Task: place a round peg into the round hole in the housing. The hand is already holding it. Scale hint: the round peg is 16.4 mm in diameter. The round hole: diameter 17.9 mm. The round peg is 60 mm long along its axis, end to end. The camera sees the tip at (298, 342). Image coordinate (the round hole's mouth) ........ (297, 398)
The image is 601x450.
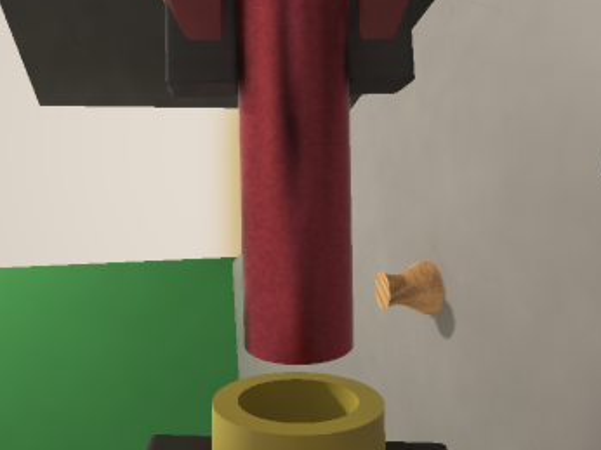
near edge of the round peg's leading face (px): (299, 365)
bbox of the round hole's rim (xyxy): [237, 379, 358, 423]
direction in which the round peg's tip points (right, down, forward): [0.02, 1.00, 0.03]
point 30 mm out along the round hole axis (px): (296, 196)
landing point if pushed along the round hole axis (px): (299, 398)
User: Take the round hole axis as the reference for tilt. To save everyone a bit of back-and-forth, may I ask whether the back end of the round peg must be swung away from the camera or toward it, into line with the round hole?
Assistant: Away
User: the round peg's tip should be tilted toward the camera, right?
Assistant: yes
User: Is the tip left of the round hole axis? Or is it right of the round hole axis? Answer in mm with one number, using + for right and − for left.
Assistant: 0.2
